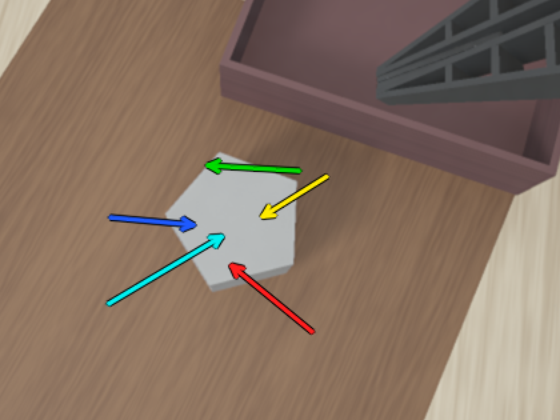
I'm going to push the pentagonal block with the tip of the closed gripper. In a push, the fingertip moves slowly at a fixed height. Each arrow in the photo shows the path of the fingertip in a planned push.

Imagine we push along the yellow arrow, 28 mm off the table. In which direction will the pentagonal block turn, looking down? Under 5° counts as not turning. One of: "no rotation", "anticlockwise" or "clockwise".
no rotation
